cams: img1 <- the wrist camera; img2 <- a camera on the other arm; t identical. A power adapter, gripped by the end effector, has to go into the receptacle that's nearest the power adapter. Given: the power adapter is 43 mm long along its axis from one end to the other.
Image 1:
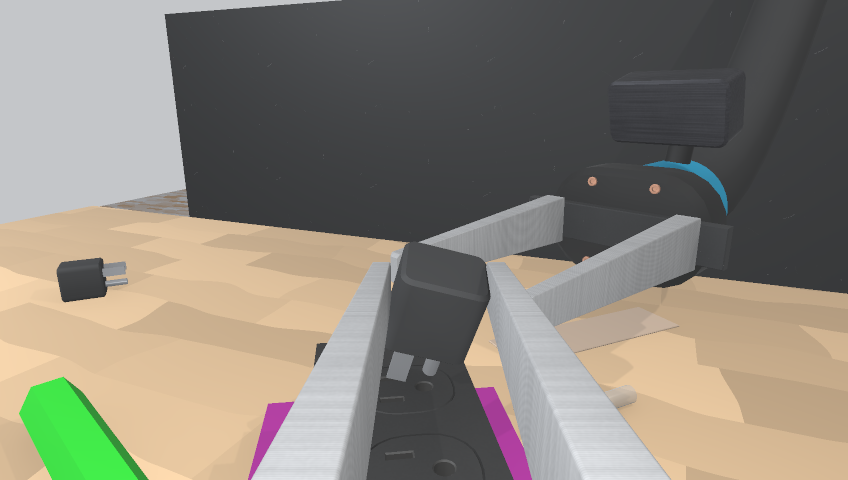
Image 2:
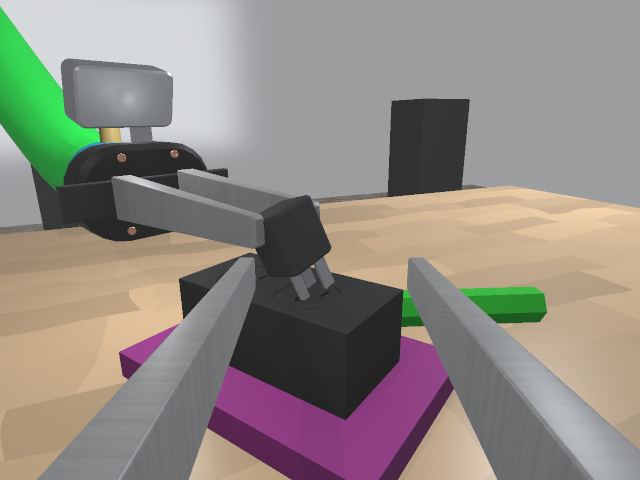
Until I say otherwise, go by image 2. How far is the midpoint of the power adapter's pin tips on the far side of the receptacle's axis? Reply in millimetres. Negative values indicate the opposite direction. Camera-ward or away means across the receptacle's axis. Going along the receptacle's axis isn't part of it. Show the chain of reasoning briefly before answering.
Image 2: tip at [313, 291], receptacle at [307, 294]
Image 1: tip at [412, 368], receptacle at [406, 387]
Let g be the gap along the axis, d the offset away from image 2's camera, and s the offset to the right in image 2
s ≈ 3.0 mm
In image 2 it looks 1.2 mm out along the axis: 0.91 g + 0.41 d = 1.2
In image 1 it looks 2.1 mm across the axis (right is positive): -0.74 d - 0.67 s = 2.1
Solving: g = 3.8 mm, d = -5.6 mm
Final answer: -5.6
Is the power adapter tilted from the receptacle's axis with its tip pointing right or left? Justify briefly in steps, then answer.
Tip at [313, 291]
30 mm back along its center line: [287, 234]
If it were straight, that would be at [312, 229]
The difference has a component of 25.1 px left
At about 2.24 px/mm, that's 25.1 / 2.24 = 11.2 mm
Its back end leans asin(11.2 / 30) = 22° that way, so its tip points right
Final answer: right
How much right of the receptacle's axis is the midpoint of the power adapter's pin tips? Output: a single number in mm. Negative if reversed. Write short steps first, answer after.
Tip at [313, 291], receptacle at [307, 294]
Gap along the axis ≈ 3.8 mm
Pushed straight in, it lands at [313, 298]
Its miss has a component of 6.3 px right
Scale that way ≈ 2.1 px/mm
Offset = 6.3 / 2.1 = 3.0 mm
Final answer: 3.0
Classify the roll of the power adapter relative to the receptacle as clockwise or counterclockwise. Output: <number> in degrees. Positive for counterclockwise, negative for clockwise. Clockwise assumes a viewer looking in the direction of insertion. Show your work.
Across its tip, its midline runs from [301, 301] to [324, 282]
Matched to the receptacle, that would run from [303, 301] to [322, 282]
So it's rolled about 8° clockwise
Final answer: -8
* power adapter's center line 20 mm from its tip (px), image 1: [427, 324]
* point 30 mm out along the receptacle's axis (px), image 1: [405, 302]
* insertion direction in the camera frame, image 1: [0.00, 0.96, 0.27]
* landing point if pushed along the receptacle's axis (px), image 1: [412, 377]
